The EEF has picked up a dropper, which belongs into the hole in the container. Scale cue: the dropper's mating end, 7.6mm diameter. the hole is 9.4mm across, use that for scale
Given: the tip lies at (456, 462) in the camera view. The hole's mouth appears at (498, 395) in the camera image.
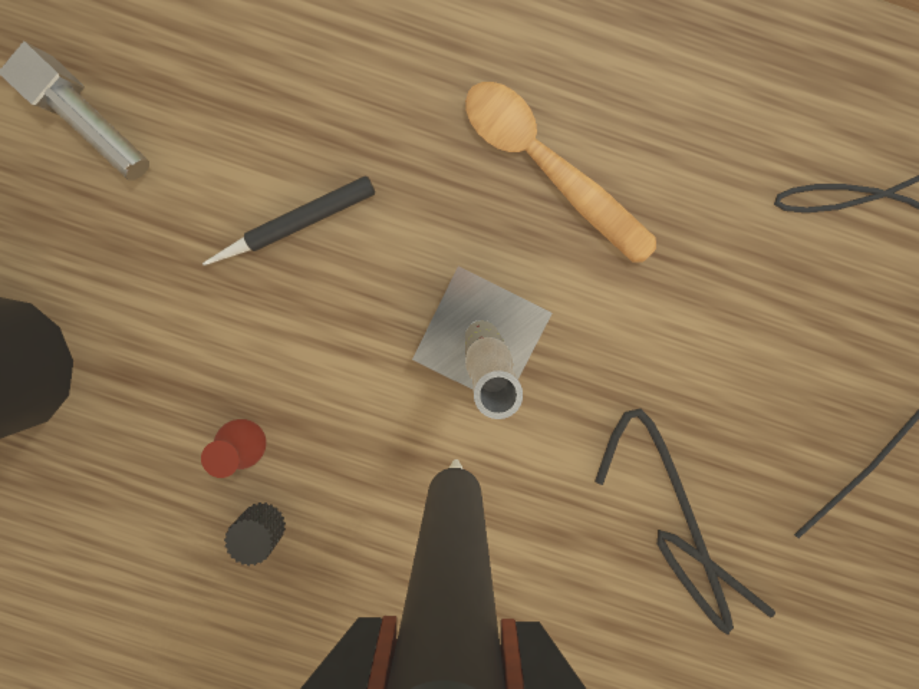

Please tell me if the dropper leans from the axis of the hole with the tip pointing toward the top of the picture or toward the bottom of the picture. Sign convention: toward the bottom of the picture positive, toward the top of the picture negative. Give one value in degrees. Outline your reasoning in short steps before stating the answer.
Tip at (456, 462)
50 mm back along its center line: (453, 534)
If it were straight, that would be at (451, 561)
The difference has a component of 26.9 px toward the top of the picture
At about 5.93 px/mm, that's 26.9 / 5.93 = 4.5 mm
Its tail end leans asin(4.5 / 50) = 5° that way, so its tip points toward the bottom of the picture
Answer: 5

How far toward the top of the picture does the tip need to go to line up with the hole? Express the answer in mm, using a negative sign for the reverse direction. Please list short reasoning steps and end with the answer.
Tip at (456, 462), hole at (498, 395)
Gap along the axis ≈ 7.3 mm
Pushed straight in, it lands at (456, 453)
Its miss has a component of 58.3 px toward the bottom of the picture
Scale that way ≈ 3.8 px/mm
Offset = 58.3 / 3.8 = 15.3 mm
Answer: 15.3

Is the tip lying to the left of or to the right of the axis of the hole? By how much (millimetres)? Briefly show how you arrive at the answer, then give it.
Tip at (456, 462), hole at (498, 395)
Gap along the axis ≈ 7.3 mm
Pushed straight in, it lands at (456, 453)
Its miss has a component of 41.5 px to the left
Scale that way ≈ 3.89 px/mm
Offset = 41.5 / 3.89 = 10.7 mm
Answer: left, 10.7 mm

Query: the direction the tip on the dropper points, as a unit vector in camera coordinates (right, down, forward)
[0.02, -0.02, 1.00]
